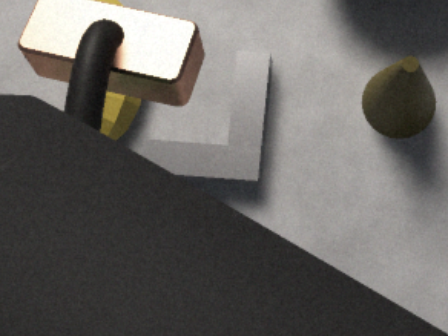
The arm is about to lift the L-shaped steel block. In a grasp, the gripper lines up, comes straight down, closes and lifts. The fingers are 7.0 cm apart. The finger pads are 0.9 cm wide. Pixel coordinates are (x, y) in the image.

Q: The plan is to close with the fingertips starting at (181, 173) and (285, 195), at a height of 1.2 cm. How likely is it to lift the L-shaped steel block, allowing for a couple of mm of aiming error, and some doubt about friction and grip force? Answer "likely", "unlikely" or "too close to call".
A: unlikely
